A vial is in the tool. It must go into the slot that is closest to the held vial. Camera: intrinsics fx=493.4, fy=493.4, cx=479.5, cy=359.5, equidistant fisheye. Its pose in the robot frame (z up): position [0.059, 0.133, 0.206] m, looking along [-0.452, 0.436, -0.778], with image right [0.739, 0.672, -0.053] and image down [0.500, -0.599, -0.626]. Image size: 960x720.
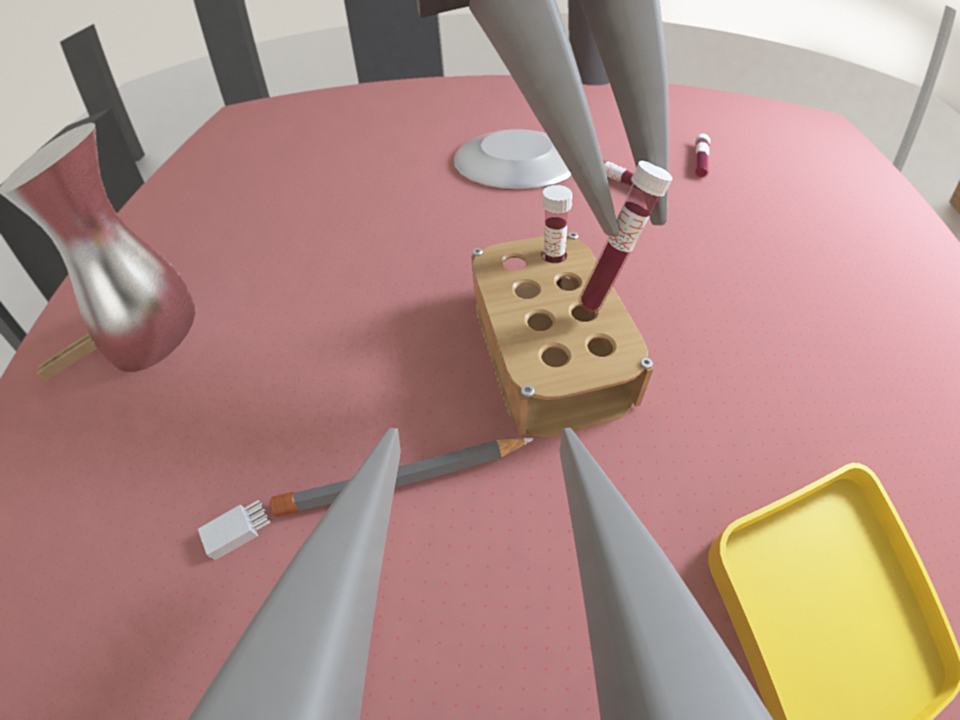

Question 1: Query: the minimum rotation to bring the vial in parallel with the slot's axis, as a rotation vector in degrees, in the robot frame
[15, -10, 0]
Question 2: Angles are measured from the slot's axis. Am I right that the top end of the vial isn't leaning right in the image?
No
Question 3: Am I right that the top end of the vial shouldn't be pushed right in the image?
Yes
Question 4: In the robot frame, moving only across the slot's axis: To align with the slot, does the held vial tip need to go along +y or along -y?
+y
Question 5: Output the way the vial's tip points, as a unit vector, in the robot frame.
[-0.16, -0.26, -0.95]
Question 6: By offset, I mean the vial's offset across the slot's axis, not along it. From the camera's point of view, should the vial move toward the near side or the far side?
Toward the far side.
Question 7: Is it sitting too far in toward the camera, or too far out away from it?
Too far in toward the camera
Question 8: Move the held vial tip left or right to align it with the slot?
Left
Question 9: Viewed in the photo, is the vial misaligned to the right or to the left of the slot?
Right
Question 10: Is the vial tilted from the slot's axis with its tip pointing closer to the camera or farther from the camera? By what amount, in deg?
Closer, 9.0°
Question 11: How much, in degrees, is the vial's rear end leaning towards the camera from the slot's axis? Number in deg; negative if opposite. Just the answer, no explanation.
-9.0
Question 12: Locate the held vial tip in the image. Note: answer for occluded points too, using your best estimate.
(589, 304)
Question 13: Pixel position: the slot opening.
(583, 311)
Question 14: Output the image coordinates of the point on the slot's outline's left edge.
(571, 309)
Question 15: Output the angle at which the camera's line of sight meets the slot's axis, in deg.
45.0°
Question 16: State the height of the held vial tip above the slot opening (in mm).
9.1 mm
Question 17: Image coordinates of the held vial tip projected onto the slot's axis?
(585, 297)
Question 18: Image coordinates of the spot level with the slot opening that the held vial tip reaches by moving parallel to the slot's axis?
(587, 317)
